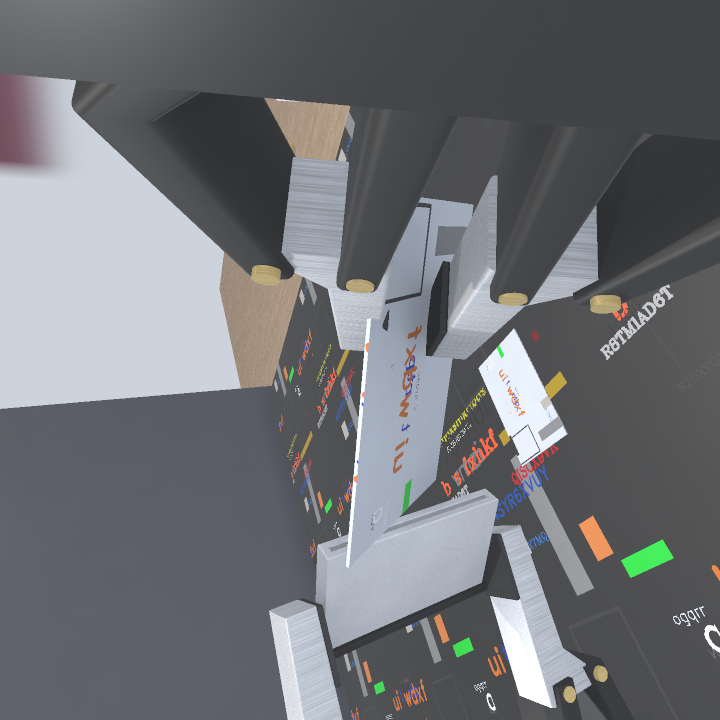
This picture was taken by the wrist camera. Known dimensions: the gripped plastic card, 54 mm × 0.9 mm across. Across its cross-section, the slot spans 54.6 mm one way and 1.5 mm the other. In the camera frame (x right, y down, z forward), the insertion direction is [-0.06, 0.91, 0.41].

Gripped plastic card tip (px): [397, 517]
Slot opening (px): [414, 519]
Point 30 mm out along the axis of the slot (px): [426, 431]
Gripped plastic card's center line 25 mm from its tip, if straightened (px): [405, 441]
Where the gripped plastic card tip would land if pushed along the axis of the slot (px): [396, 527]
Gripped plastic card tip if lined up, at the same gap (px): [416, 509]

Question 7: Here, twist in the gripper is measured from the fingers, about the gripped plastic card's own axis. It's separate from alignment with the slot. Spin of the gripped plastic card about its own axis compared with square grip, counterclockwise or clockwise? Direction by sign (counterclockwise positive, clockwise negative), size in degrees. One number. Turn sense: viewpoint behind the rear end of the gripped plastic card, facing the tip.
-30

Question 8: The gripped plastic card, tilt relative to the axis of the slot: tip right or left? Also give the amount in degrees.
0°

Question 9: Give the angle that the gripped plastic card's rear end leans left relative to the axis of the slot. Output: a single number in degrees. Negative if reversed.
0

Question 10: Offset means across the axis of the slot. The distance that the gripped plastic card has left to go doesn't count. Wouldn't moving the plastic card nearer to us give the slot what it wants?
No

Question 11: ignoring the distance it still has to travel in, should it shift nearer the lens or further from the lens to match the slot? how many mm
further from the lens, 4.7 mm

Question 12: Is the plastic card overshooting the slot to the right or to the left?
left

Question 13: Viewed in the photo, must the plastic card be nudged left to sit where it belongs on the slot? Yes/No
No

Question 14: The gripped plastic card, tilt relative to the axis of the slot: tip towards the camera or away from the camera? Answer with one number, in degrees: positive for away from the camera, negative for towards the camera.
-7

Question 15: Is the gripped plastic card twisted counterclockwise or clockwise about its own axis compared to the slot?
Counterclockwise

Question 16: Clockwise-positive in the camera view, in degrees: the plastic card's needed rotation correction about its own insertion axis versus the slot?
30°
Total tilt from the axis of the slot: 7°
